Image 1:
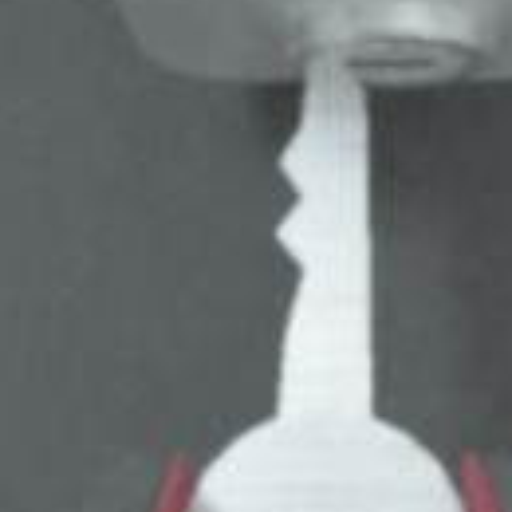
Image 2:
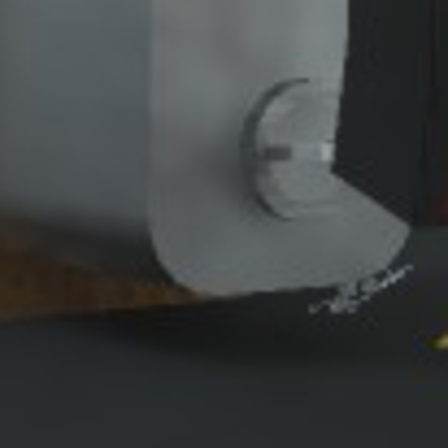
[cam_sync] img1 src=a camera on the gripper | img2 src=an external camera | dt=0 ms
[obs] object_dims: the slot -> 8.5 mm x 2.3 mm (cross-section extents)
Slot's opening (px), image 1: (390, 63)
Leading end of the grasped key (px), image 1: (320, 65)
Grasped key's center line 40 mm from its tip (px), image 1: (324, 492)
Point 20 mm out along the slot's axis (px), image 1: (391, 272)
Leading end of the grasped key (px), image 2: (272, 152)
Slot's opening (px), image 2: (310, 151)
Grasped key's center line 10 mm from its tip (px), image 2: (316, 152)
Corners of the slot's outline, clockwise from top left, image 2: (285, 145), (335, 141), (335, 158), (285, 161)
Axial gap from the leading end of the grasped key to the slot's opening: 0.03 cm
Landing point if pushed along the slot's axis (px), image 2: (271, 151)
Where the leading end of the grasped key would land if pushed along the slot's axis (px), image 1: (320, 62)

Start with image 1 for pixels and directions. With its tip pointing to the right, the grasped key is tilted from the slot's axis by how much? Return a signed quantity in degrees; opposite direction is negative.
-1

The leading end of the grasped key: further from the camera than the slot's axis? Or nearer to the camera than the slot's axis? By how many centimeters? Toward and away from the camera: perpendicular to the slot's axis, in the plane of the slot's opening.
Nearer, 0.03 cm

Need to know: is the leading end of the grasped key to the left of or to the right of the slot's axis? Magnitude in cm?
Left, 0.66 cm

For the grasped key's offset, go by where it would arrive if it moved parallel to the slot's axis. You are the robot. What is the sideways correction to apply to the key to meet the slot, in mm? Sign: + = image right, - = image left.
+6.6 mm

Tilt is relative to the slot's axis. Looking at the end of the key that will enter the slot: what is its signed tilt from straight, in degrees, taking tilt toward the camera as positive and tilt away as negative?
-6°

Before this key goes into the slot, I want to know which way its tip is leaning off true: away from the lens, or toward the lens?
Away from the lens

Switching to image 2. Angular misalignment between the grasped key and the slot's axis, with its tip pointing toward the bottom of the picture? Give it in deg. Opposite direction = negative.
6

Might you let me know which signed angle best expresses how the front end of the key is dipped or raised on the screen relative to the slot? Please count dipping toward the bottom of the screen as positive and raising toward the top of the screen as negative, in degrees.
+6°
